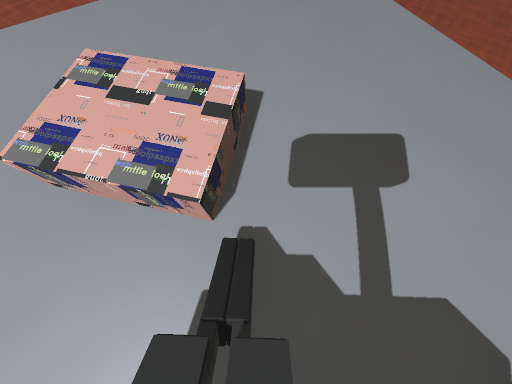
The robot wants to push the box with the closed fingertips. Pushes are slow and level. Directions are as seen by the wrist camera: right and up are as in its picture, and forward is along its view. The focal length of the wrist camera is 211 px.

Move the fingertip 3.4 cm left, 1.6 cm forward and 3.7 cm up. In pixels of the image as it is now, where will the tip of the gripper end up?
[183, 179]

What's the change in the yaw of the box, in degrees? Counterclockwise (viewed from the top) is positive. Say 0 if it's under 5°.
0

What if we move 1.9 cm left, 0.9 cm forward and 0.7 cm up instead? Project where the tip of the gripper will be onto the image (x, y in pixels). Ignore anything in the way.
[206, 231]

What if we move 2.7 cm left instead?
[186, 249]

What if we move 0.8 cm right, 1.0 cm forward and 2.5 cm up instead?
[254, 200]

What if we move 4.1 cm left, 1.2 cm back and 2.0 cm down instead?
[146, 298]
